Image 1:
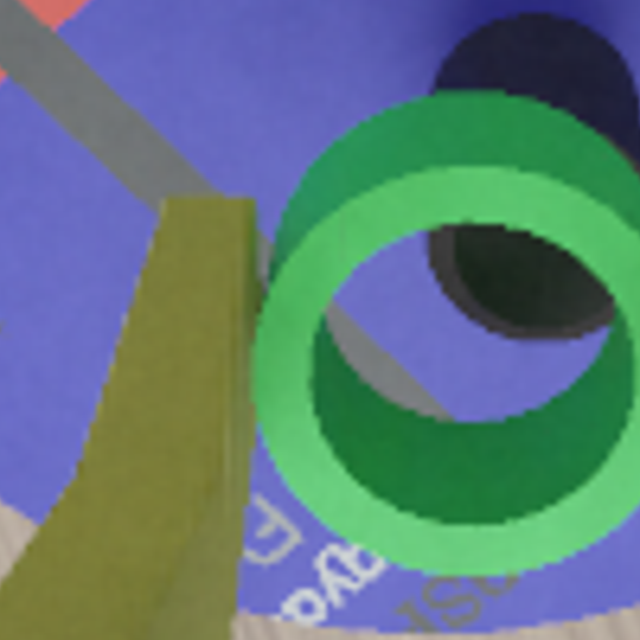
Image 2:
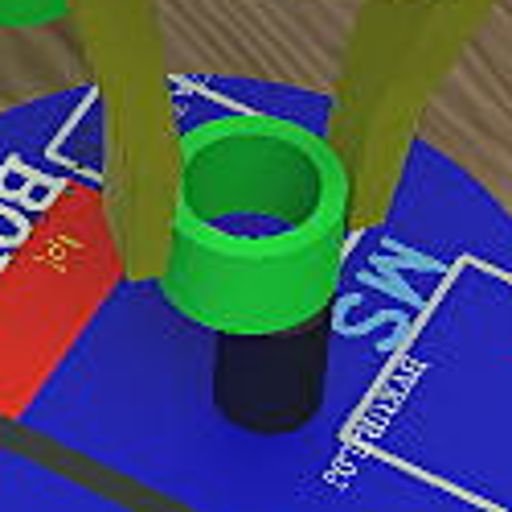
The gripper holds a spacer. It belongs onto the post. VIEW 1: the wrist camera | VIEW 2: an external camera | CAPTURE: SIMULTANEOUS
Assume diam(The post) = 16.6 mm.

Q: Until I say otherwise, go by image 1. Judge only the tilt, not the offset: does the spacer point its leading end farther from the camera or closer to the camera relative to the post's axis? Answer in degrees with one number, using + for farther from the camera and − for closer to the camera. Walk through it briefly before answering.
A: If it were straight, the spacer would be seen about 24° from end-on
It's seen about 20° from end-on
Its tail end leans 24 - 20 = 4° closer to the camera, so its leading end points farther from the camera
Answer: 4

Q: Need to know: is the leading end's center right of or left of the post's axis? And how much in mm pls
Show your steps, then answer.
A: Leading end at x=470, y=284, post at x=545, y=246
Gap along the axis ≈ 6.1 mm
Pushed straight on, it lands at x=469, y=248
Its miss has a component of 76.3 px left
Scale that way ≈ 14.61 px/mm
Offset = 76.3 / 14.61 = 5.2 mm
Answer: Left, 5.2 mm
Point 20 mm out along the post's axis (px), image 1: x=557, y=372
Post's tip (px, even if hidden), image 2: x=279, y=281
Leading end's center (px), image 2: x=247, y=263
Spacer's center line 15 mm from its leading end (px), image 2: x=251, y=192
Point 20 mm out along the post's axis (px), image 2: x=288, y=193
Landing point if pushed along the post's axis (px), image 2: x=245, y=290

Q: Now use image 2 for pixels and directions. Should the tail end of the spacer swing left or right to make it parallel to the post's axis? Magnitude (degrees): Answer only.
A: Right, 1 degree

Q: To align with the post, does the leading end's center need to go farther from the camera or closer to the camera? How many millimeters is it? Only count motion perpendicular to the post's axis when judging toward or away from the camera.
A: Farther, 2.2 mm

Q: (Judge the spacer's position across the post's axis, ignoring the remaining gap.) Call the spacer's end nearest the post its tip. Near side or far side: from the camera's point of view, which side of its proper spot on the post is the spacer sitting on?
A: Near side
